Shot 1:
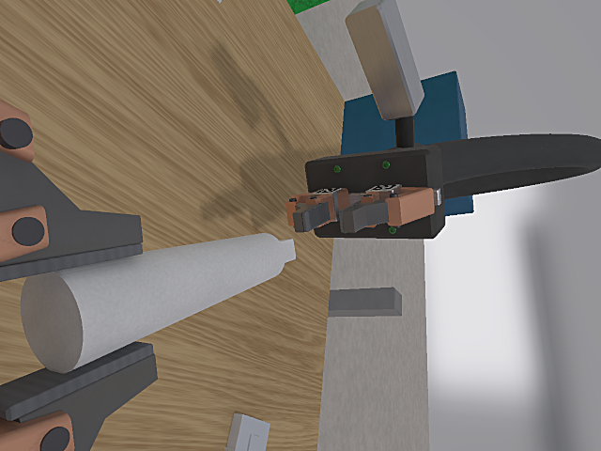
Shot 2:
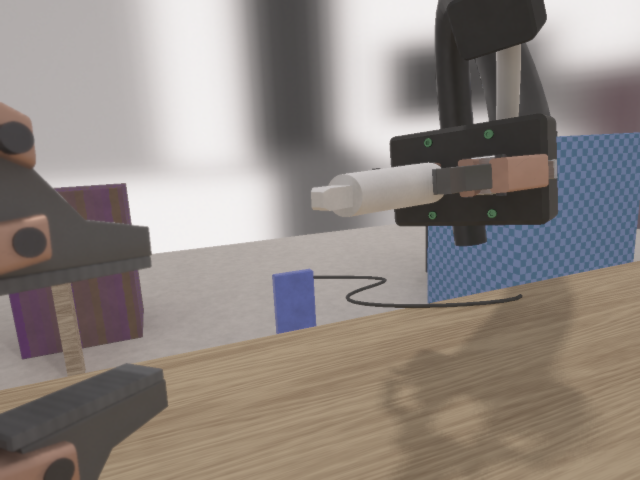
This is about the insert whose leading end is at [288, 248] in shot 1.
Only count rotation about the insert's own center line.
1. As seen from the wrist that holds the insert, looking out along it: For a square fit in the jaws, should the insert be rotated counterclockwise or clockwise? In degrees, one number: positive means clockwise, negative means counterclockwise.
5
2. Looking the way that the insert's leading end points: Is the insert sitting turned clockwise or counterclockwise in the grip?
Counterclockwise
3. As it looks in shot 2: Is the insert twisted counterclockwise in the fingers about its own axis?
No
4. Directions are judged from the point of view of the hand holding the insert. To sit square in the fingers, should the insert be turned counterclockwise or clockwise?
Clockwise
